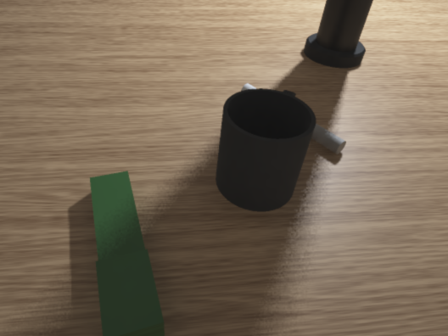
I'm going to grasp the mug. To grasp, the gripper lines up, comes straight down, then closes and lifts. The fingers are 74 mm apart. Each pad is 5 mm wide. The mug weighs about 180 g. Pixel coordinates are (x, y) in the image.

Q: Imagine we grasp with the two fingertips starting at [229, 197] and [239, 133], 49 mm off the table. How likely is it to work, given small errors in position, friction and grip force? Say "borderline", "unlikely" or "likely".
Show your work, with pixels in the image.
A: Way in: clear.
The fingers overlap it by 29 mm from their tips.
Width at the pads: 8 mm
Once gripped, the pads press on it about 5° from head-on.
Weight: about 180 g
Center of mass: [262, 150], 41 mm horizontally from the middle of where it's gripped
The pads can hold that.
Answer: likely
